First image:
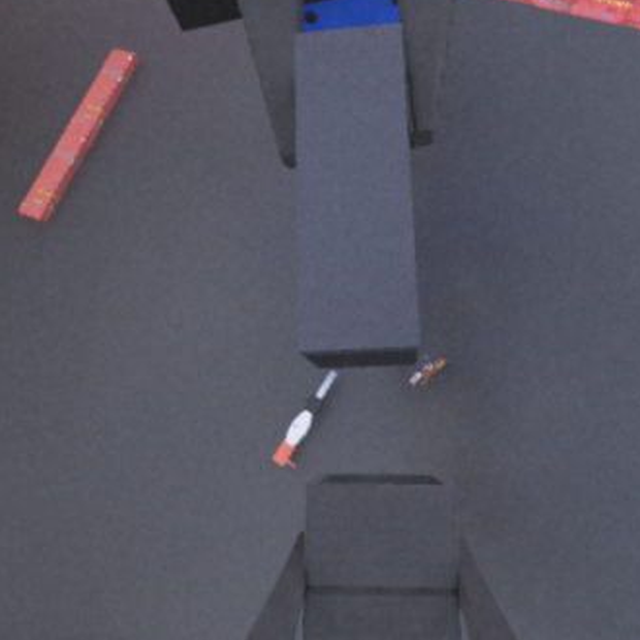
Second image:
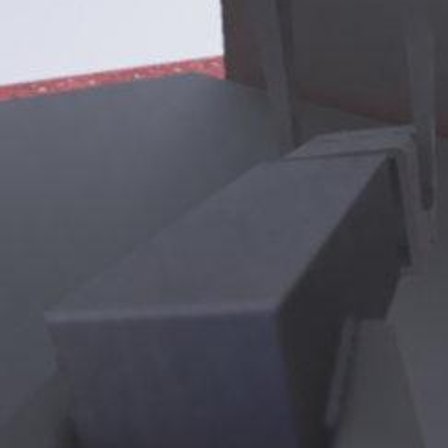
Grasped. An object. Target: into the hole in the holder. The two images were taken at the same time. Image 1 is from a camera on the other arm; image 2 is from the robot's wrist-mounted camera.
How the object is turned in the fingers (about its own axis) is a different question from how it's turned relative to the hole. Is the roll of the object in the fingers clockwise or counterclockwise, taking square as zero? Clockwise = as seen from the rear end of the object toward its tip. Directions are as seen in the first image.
counterclockwise
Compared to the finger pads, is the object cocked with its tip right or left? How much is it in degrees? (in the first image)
3 degrees left
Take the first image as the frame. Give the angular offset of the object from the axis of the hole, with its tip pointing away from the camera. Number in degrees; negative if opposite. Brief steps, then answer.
If it were straight, the object would be seen about 98° from end-on
It's seen about 98° from end-on
Its rear end leans 98 - 98 = 0°
So: 0
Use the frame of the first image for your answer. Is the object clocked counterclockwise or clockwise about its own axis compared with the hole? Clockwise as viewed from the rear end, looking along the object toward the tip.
clockwise
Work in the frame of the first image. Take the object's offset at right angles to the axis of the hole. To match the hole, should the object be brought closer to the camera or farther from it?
Farther
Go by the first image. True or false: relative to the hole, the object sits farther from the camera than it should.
False
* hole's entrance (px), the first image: (380, 478)
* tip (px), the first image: (363, 360)
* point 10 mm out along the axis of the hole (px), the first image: (379, 439)
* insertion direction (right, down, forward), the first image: [0.00, 0.98, -0.20]
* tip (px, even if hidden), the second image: (332, 220)
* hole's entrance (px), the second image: (349, 218)
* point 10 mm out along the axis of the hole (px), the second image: (340, 229)
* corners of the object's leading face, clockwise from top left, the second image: (265, 165), (384, 157), (397, 272), (283, 278)
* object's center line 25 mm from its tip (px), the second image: (306, 255)
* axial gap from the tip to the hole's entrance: 29.6 mm
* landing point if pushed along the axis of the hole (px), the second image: (360, 189)
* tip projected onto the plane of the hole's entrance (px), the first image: (363, 481)
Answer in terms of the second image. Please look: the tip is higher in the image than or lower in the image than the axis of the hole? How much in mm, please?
7.9 mm higher
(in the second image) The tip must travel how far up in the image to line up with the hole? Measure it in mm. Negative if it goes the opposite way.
-7.9
